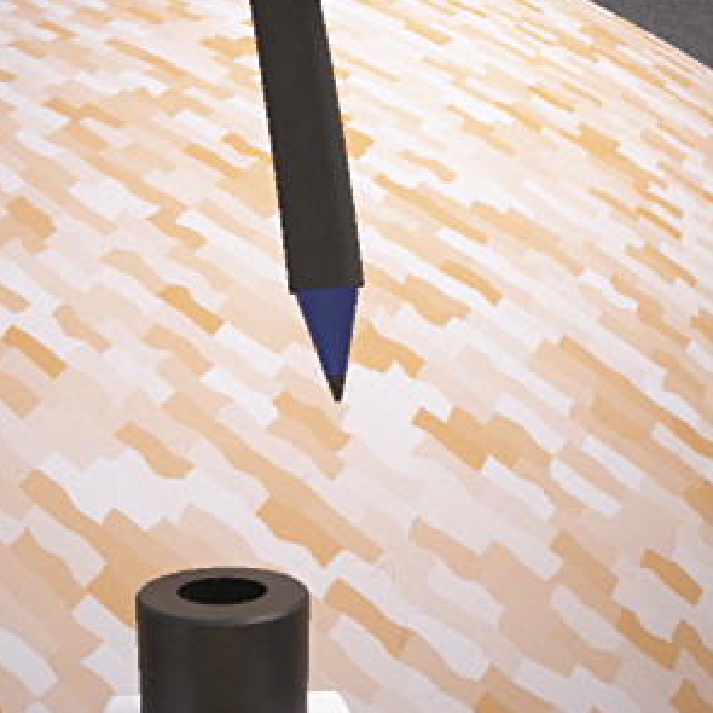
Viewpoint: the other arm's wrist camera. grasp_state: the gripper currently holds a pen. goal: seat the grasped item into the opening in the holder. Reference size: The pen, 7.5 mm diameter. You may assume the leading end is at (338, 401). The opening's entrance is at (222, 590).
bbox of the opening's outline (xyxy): [177, 576, 267, 605]
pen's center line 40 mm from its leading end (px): (287, 14)
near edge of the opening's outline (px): (218, 605)
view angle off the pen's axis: 84°
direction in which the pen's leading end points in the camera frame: [0.11, 0.99, 0.01]
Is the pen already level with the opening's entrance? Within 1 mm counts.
no
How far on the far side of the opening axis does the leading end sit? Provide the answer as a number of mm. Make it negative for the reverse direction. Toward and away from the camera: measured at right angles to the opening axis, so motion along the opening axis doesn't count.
8.6
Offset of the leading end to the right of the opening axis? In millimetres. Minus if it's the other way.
11.0
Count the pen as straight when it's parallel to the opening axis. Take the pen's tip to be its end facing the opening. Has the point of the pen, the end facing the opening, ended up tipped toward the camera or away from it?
Away from it
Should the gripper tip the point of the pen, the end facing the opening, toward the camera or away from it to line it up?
Toward the camera
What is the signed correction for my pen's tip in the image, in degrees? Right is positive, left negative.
-4°
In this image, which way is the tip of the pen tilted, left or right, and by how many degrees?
Right, 4 degrees
